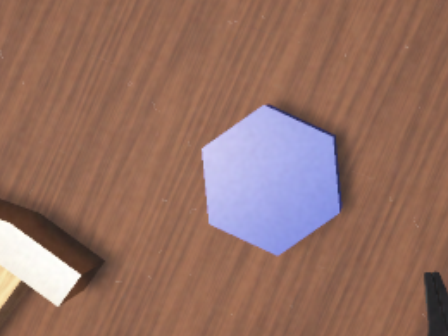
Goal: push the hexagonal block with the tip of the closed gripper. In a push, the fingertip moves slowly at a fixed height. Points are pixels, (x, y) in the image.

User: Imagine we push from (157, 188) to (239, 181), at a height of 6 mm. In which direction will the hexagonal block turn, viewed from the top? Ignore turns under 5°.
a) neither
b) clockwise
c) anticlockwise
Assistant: a
